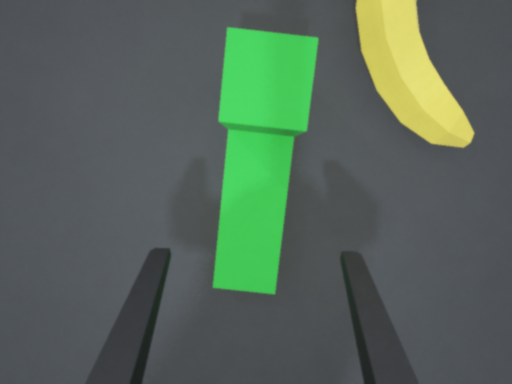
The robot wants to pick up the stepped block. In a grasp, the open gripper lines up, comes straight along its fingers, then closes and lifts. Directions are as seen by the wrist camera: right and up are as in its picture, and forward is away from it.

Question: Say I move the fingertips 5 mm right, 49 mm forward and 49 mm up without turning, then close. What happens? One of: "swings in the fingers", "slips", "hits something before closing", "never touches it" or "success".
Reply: never touches it

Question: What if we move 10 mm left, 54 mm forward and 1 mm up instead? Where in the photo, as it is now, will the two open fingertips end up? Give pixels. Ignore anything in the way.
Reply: (178, 231) and (297, 233)

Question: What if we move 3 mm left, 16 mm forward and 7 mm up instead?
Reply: (172, 227) and (323, 230)
